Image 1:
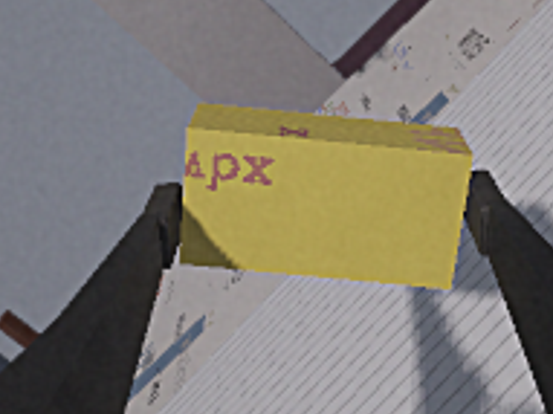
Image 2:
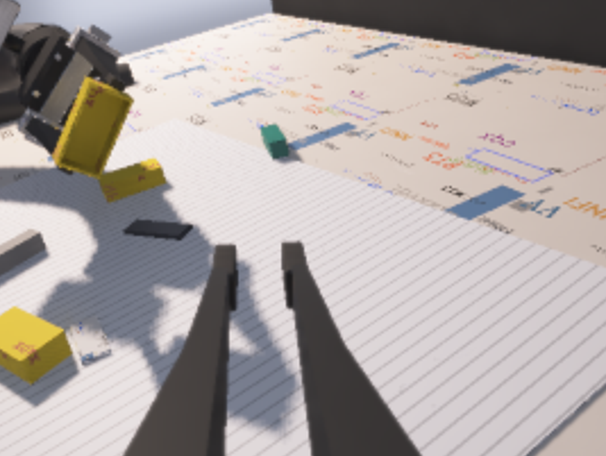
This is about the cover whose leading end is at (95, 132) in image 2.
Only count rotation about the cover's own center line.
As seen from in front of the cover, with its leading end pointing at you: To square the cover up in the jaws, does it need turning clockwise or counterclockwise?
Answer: clockwise
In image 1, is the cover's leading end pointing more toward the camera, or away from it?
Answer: away
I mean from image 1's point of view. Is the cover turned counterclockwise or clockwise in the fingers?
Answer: clockwise
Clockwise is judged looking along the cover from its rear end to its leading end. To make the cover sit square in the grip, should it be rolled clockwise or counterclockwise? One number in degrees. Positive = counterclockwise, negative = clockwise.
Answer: 8
